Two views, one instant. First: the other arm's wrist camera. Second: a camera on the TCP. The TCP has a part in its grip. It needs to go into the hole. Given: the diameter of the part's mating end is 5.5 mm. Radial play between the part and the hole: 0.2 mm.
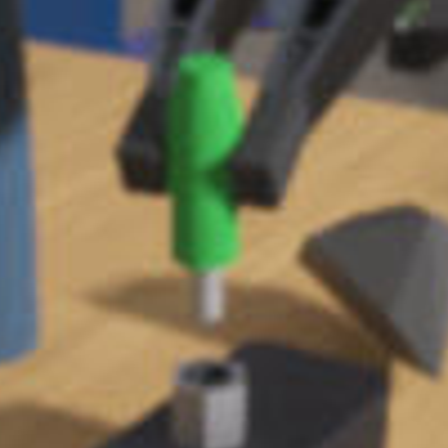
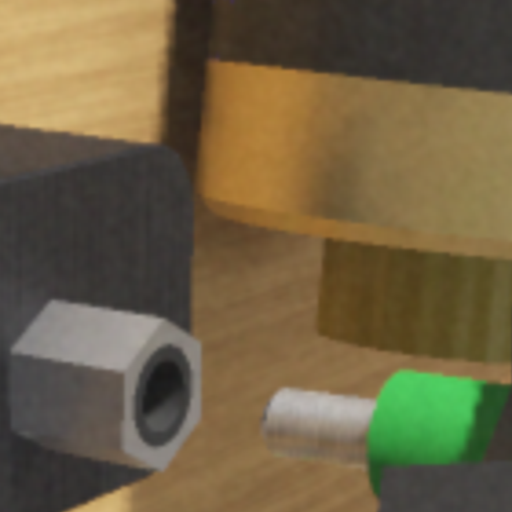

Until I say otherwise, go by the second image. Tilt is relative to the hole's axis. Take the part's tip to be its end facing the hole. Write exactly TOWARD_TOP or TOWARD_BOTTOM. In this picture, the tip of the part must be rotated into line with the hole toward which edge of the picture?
TOWARD_TOP

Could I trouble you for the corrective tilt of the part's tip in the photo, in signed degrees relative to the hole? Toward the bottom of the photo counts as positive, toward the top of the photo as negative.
-2°

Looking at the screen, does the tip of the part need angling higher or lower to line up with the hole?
Higher
